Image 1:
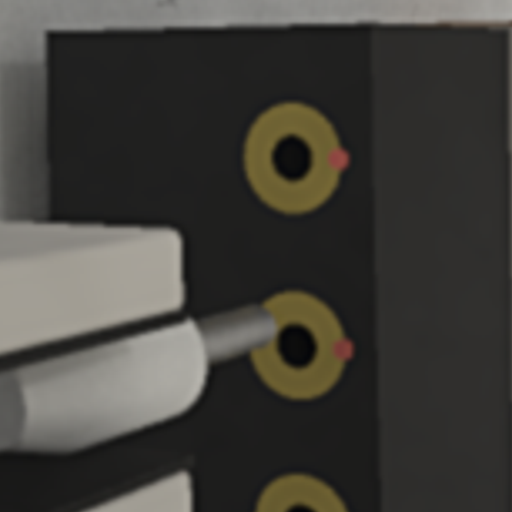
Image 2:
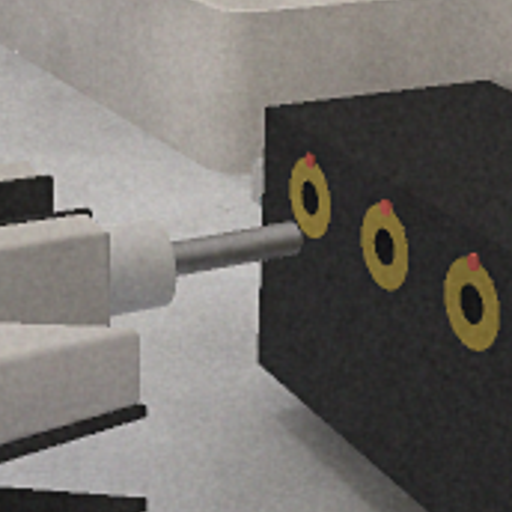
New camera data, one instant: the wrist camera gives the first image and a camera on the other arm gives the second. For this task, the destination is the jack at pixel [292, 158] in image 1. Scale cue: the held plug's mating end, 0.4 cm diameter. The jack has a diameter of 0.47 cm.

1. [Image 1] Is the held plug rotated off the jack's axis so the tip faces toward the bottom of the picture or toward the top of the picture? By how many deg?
0.0°
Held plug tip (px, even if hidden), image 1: (259, 325)
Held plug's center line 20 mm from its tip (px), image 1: (140, 361)
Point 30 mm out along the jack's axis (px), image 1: (118, 178)
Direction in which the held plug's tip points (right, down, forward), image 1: [0.34, 0.00, 0.94]
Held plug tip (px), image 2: (297, 237)
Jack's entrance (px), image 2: (310, 198)
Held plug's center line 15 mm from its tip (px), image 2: (182, 257)
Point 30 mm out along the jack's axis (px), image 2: (91, 233)
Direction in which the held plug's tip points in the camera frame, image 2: [0.82, -0.12, 0.56]
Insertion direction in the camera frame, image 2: [0.82, -0.12, 0.56]
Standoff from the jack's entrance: 10 mm
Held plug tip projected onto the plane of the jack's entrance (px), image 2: (369, 224)
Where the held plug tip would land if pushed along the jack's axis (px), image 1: (310, 310)
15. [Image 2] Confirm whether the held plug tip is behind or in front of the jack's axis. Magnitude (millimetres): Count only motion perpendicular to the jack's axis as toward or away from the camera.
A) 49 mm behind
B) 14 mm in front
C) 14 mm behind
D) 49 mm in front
B
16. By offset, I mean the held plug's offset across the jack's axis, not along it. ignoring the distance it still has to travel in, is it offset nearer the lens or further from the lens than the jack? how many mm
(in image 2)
nearer the lens, 14 mm
